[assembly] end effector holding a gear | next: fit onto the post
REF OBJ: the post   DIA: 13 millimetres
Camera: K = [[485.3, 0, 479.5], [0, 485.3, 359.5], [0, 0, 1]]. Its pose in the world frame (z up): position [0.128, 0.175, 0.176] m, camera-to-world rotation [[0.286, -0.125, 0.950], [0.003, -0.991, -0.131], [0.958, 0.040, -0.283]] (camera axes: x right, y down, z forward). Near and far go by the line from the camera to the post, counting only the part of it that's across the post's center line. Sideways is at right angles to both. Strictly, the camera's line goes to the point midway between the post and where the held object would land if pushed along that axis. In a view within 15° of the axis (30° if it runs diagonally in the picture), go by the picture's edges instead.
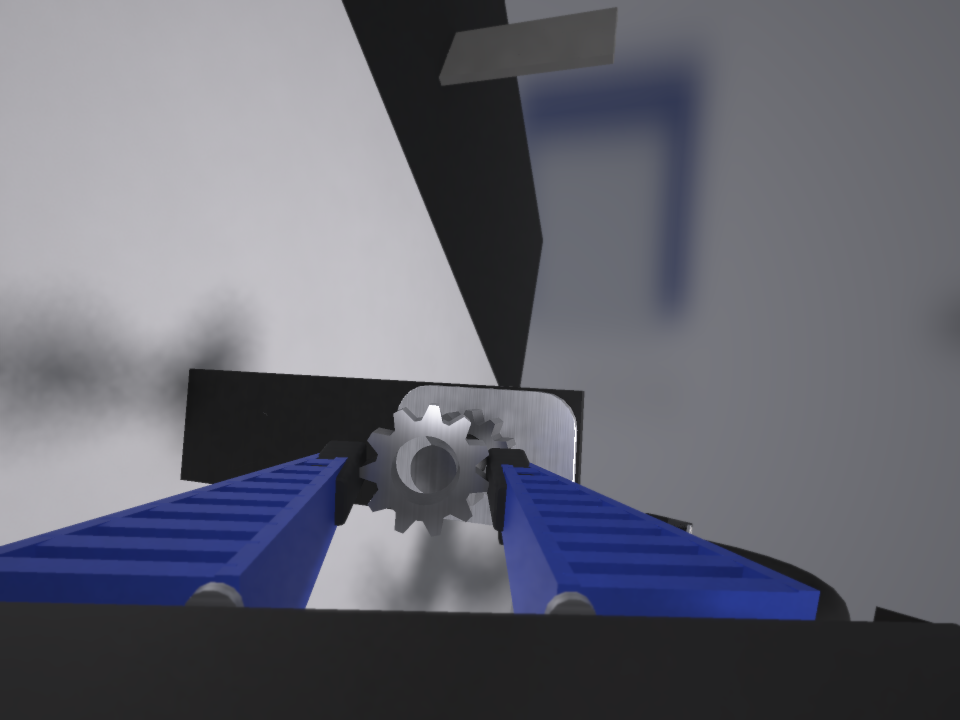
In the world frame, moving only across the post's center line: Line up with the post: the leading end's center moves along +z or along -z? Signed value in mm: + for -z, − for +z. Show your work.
Move toward the bottom of the picture ≈ 2.5 mm, along [-0.17, -0.89, 0.43]
Move to the far side ≈ 2.1 mm, along [-0.08, -0.43, -0.90]
z: 2.5 × 0.43 + 2.1 × -0.9 = -0.8 mm
So: 0.8

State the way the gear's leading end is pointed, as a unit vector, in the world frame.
[0.92, -0.17, -0.35]

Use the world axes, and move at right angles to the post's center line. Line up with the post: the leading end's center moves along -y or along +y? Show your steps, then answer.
Move toward the bottom of the picture ≈ 2.5 mm, along [-0.17, -0.89, 0.43]
Move to the far side ≈ 2.1 mm, along [-0.08, -0.43, -0.90]
y: 2.5 × -0.89 + 2.1 × -0.43 = -3.1 mm
So: -y

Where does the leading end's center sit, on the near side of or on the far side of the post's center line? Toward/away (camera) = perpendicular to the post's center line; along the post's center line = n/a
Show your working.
Leading end at (427, 462), post at (433, 470)
Gap along the axis ≈ 6.3 mm
Pushed straight on, it lands at (436, 458)
Its miss has a component of 7.5 px to the near side
Scale that way ≈ 3.55 px/mm
Offset = 7.5 / 3.55 = 2.1 mm
So: near side

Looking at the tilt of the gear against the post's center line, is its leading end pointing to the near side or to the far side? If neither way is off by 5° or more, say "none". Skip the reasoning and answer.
far side

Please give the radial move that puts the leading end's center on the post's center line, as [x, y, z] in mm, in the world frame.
[-0.6, -3.1, -0.8]

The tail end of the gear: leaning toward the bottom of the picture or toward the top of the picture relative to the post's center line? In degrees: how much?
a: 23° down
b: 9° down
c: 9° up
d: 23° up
b

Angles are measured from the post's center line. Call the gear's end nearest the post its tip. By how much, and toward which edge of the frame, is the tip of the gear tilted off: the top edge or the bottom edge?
9° toward the top edge

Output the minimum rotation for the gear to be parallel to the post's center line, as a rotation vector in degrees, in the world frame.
[-4, -20, 0]
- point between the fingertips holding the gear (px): (426, 464)
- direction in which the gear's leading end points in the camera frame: [-0.07, 0.04, 1.00]
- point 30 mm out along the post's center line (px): (378, 494)
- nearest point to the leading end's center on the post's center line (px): (423, 474)
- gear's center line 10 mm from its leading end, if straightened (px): (410, 468)
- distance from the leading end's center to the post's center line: 3.3 mm
